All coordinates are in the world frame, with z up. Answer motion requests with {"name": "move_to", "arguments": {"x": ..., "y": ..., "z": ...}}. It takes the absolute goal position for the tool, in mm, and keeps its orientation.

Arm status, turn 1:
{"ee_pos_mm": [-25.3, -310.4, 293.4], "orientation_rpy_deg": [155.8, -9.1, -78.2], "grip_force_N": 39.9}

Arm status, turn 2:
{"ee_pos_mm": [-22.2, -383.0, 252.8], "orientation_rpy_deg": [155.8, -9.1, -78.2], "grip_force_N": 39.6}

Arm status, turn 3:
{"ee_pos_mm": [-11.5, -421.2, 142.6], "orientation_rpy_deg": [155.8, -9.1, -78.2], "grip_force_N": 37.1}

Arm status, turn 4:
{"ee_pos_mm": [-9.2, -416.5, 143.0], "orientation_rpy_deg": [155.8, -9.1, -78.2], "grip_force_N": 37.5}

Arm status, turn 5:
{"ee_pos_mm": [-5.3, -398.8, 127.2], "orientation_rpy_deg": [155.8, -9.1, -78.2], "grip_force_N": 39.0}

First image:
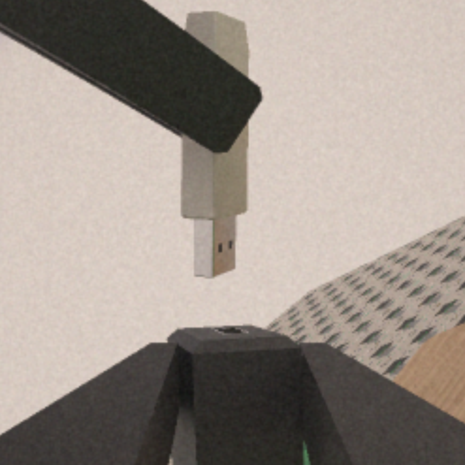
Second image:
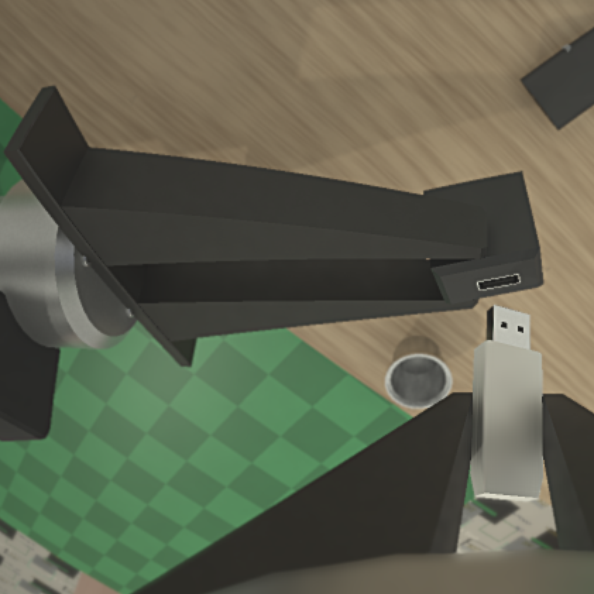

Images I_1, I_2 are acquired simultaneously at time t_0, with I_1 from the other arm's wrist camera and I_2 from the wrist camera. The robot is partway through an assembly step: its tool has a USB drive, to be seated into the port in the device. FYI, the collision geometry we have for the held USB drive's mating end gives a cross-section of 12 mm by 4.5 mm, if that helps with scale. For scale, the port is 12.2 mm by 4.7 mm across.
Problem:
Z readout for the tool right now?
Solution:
127.2
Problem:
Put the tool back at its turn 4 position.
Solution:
{"name": "move_to", "arguments": {"x": -9.2, "y": -416.5, "z": 143.0}}
